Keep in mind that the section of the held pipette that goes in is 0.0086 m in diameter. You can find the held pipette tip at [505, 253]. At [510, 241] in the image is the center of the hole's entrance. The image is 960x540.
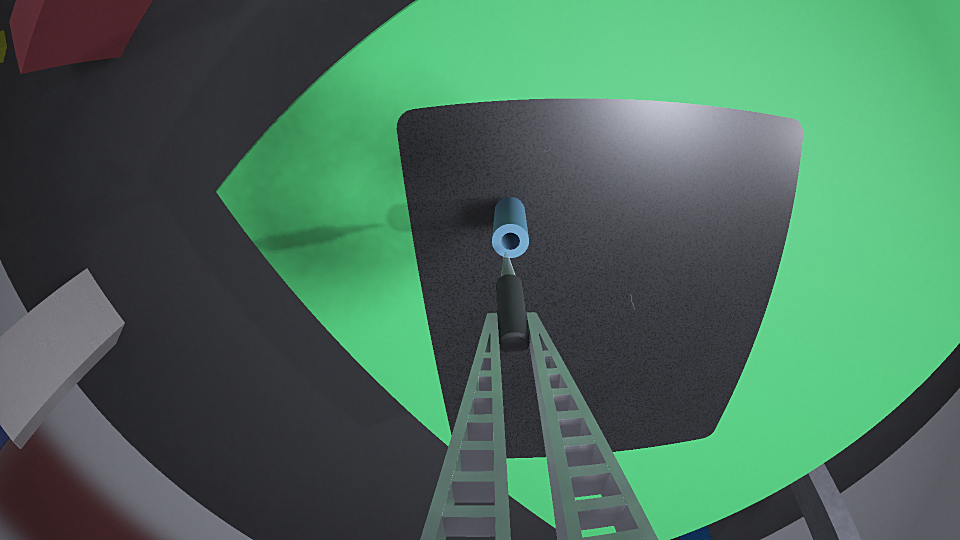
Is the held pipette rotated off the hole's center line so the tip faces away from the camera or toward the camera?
Toward
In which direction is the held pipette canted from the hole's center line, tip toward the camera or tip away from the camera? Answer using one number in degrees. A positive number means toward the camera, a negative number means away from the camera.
5
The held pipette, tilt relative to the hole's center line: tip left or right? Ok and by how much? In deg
3 degrees left
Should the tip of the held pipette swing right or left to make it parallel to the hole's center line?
Right
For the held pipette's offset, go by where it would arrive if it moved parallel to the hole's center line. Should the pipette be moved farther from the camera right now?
No
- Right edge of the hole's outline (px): [519, 241]
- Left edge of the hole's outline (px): [501, 241]
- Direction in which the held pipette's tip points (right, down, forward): [0.01, -0.54, 0.84]
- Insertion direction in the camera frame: [0.07, -0.46, 0.88]
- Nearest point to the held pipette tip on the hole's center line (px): [510, 247]
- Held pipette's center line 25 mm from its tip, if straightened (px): [505, 275]
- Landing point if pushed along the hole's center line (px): [506, 247]
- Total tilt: 6 degrees
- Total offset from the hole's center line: 4.4 mm
